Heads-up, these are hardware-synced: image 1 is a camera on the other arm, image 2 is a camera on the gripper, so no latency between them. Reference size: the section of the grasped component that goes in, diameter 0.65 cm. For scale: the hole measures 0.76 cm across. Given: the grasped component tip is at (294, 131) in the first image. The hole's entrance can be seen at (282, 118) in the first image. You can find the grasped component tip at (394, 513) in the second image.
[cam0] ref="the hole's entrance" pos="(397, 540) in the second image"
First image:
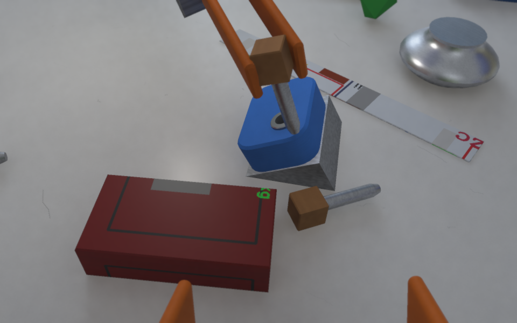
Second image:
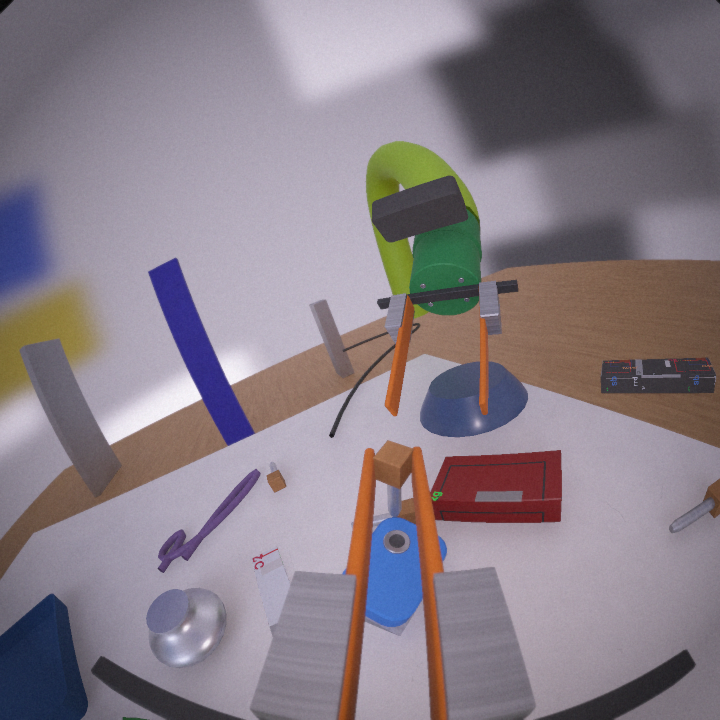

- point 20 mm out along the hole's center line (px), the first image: (264, 84)
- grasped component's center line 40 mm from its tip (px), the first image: (269, 51)
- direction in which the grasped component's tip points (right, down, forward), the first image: [0.29, 0.70, 0.65]
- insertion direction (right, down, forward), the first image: [0.42, 0.69, 0.59]
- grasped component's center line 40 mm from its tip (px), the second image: (393, 457)
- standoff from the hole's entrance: 0.9 mm
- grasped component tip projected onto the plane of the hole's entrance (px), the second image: (394, 514)
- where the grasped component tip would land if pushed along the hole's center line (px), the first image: (295, 132)
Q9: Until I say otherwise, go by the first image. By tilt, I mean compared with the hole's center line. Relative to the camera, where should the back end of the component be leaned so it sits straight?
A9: Away from the camera
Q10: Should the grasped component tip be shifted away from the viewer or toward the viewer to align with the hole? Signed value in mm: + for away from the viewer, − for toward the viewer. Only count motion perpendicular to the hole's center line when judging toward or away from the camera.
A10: 14.8
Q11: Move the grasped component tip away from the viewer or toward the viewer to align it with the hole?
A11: away
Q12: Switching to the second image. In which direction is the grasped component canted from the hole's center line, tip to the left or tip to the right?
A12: right
